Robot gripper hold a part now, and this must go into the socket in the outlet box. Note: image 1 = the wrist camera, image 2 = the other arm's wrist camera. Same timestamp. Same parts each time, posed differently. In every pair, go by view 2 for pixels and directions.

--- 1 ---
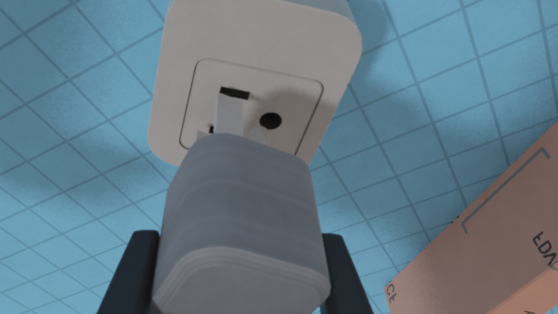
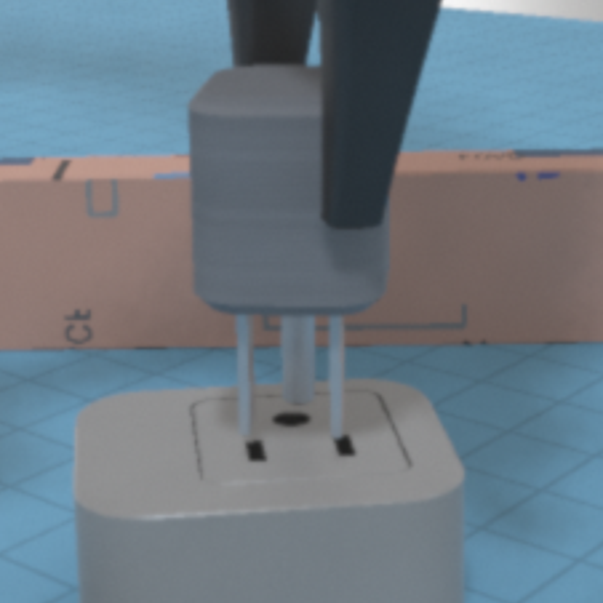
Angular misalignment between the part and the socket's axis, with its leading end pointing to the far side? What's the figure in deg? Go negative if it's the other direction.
0
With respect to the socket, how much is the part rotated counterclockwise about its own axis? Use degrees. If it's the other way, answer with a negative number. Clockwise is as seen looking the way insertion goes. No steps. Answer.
-12
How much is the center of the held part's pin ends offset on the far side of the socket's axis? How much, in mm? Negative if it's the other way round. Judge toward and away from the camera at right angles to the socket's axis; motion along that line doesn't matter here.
-3.0
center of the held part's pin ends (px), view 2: [295, 415]

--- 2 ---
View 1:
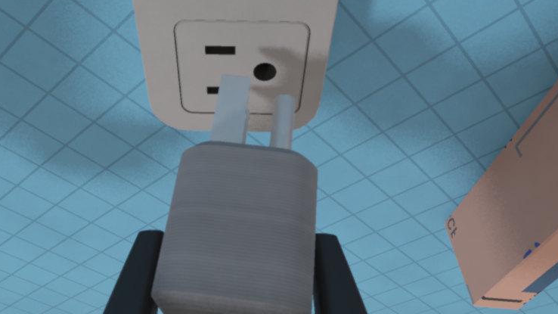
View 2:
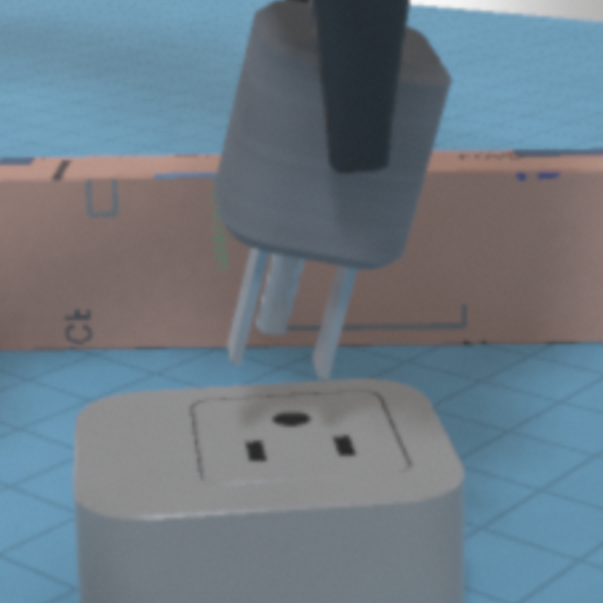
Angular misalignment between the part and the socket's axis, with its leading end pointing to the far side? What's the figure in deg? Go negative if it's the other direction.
5
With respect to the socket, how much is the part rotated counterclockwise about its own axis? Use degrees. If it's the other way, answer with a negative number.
0
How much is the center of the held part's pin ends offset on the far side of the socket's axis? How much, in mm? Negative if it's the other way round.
3.9
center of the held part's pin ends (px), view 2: [273, 347]

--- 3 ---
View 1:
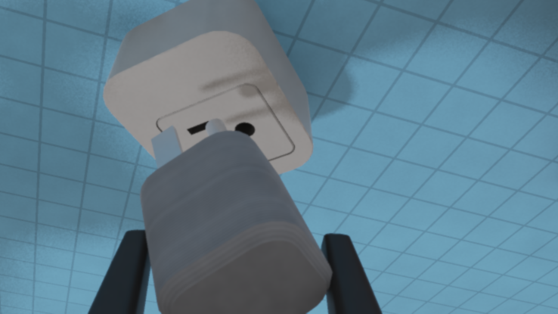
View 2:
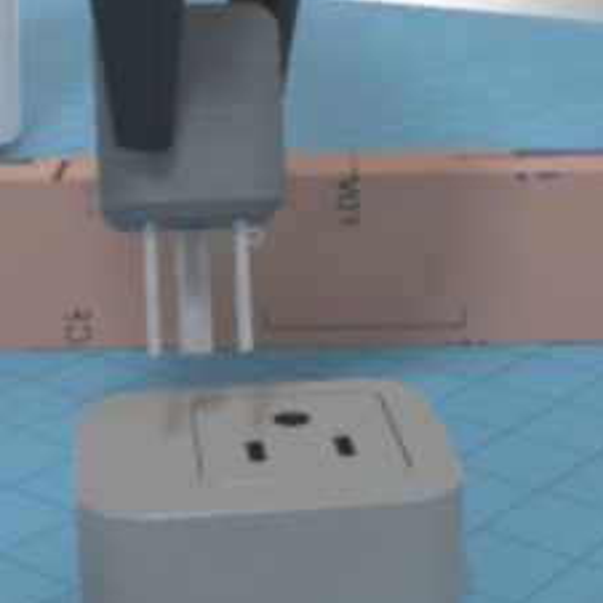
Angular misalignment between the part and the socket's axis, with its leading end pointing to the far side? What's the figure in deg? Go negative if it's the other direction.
-20
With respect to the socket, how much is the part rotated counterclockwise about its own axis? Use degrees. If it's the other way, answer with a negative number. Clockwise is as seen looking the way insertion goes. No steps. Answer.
0
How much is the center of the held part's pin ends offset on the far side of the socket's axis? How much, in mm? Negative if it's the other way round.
-1.6
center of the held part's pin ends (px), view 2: [198, 355]

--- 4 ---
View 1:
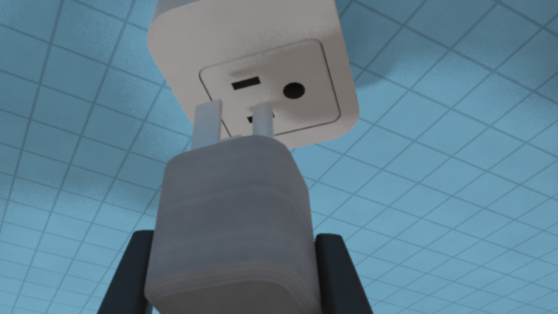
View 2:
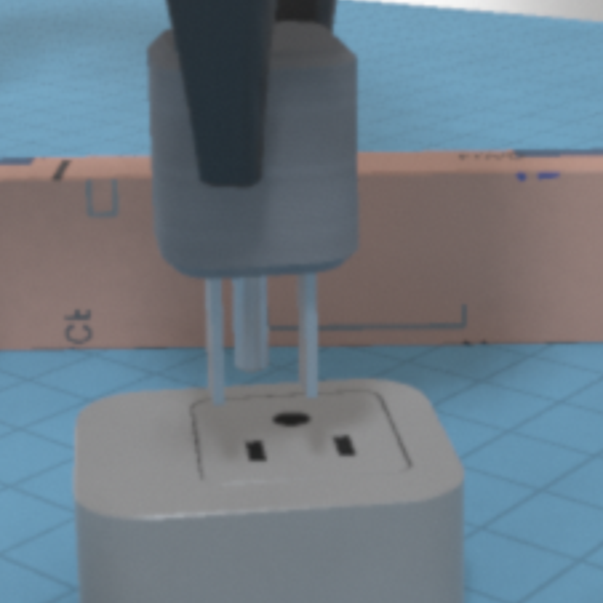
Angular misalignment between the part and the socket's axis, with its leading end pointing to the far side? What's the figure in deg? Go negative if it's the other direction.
0
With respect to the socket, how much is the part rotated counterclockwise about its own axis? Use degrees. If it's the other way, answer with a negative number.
3
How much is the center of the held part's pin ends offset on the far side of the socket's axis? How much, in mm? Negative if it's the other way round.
-7.4
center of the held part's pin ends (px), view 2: [257, 381]

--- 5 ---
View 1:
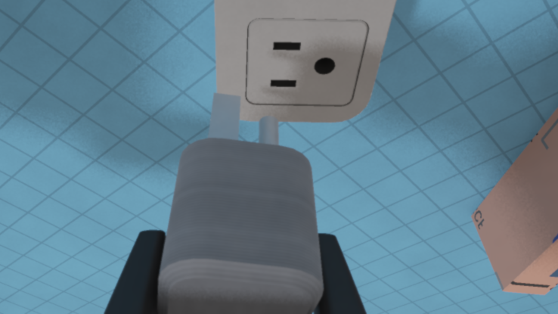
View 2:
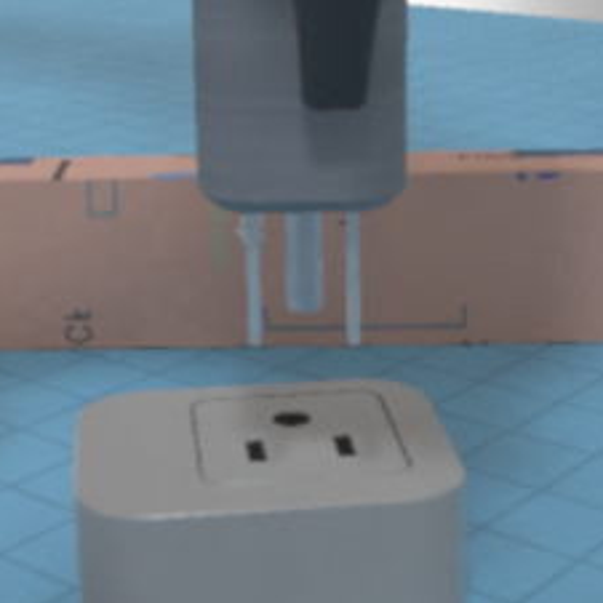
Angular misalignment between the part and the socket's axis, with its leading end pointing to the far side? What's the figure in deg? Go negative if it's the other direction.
1
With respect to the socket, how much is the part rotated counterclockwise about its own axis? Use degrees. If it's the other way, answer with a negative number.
-7
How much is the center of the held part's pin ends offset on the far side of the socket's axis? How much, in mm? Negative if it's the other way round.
-16.1
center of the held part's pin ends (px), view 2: [304, 324]
